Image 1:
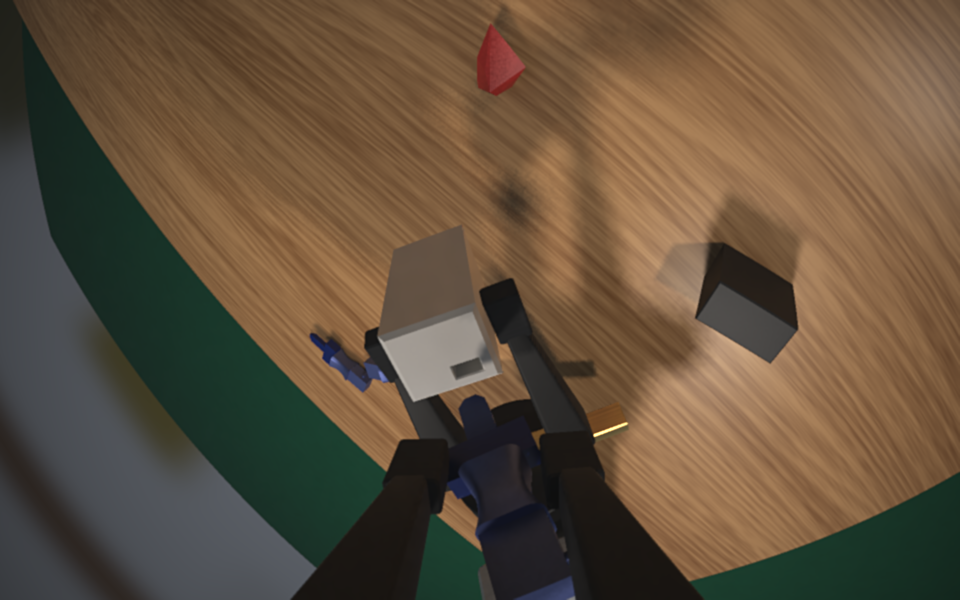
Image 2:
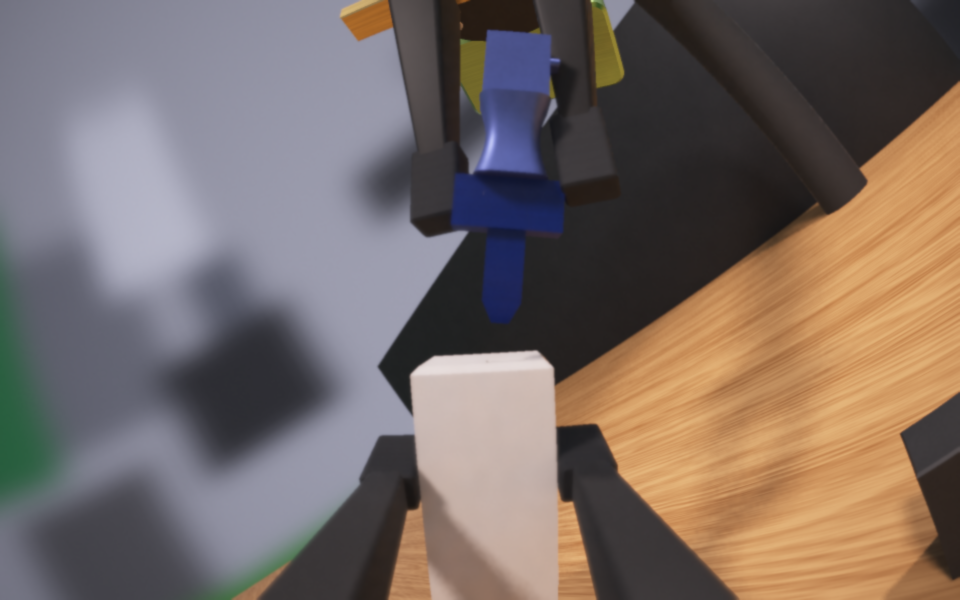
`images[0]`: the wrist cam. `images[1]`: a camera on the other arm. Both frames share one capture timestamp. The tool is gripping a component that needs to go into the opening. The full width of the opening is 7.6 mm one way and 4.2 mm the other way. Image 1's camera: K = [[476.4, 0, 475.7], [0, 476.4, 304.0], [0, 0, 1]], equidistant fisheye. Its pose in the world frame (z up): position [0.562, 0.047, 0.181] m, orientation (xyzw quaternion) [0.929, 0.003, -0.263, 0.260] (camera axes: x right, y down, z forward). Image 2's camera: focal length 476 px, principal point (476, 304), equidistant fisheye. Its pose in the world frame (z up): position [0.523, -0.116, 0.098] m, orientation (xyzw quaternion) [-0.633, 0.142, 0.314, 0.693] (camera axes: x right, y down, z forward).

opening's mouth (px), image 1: (467, 368)
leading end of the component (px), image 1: (470, 398)
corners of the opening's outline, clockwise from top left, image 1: (451, 367), (478, 357), (483, 369), (456, 378)
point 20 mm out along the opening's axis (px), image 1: (473, 420)
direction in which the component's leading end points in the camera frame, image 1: [-0.21, -0.42, 0.88]
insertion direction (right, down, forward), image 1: [-0.08, -0.48, 0.87]
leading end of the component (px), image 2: (499, 322)
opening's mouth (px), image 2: (507, 359)
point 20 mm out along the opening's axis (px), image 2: (501, 256)
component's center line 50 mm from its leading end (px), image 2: (516, 74)
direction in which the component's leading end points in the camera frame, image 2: [-0.08, 1.00, -0.02]
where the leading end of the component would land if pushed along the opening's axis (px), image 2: (501, 362)
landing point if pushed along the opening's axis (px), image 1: (468, 381)
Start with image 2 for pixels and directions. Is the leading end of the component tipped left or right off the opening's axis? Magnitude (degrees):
left, 8°
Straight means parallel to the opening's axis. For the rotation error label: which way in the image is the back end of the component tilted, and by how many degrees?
Right, 8°
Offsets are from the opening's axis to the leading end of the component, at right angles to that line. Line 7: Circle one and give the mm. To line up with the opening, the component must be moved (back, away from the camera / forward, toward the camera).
Back, away from the camera, 4 mm
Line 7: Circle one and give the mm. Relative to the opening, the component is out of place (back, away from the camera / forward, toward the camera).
Forward, toward the camera, 4 mm
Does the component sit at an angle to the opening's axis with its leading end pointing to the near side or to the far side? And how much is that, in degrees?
near side, 1°
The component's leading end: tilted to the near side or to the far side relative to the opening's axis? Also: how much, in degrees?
near side, 1°
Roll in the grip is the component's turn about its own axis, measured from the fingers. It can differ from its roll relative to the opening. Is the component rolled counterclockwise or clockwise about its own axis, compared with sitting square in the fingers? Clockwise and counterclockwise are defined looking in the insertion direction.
counterclockwise
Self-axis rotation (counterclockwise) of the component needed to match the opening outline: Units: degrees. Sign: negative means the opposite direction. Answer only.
-2
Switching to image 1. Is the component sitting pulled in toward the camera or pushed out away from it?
Pushed out away from the camera, 4 mm.
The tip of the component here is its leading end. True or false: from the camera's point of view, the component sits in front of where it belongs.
False
